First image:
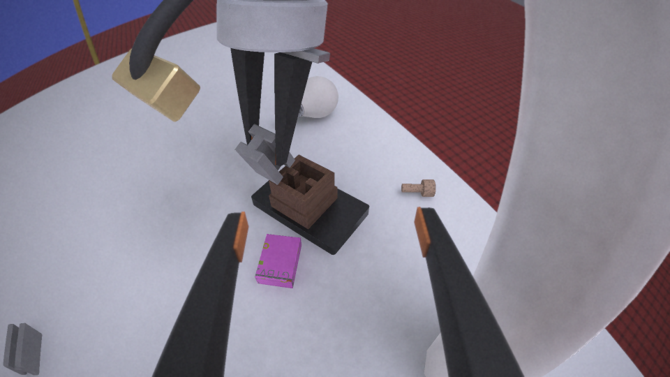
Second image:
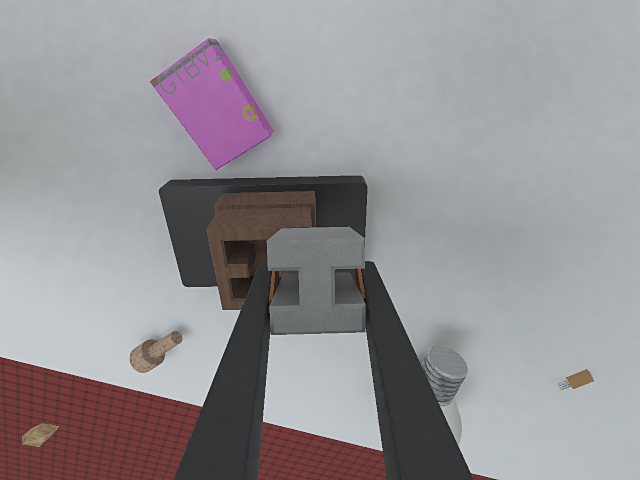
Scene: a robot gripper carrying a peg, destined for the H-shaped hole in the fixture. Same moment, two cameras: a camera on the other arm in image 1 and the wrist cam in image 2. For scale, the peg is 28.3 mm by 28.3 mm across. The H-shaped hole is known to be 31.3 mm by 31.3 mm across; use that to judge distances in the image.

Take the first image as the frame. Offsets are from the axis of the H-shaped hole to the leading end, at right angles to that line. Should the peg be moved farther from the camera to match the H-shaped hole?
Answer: No
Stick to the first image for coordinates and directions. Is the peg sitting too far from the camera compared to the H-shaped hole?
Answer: Yes
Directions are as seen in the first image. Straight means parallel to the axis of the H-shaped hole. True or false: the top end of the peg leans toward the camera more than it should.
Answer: True
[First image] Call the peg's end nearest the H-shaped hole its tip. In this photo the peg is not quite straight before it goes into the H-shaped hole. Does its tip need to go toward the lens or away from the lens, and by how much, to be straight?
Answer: Toward the lens, 15°
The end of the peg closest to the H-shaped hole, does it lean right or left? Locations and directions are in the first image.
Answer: It leans right.
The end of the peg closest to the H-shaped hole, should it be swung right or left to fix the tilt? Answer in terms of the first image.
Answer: It should be swung left.
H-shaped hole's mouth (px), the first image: (301, 176)
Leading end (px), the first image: (275, 167)
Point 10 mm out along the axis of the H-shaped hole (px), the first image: (300, 168)
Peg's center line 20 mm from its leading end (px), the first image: (267, 156)
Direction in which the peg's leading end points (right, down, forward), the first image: [0.23, 0.41, 0.88]
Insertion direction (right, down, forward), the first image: [0.00, 0.67, 0.74]
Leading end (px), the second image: (316, 260)
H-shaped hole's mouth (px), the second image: (263, 271)
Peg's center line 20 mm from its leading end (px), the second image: (316, 270)
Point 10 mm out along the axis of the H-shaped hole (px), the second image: (259, 284)
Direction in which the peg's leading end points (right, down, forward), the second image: [-0.01, -0.11, 0.99]
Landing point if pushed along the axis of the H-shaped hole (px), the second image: (316, 254)
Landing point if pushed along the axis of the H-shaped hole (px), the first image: (276, 170)
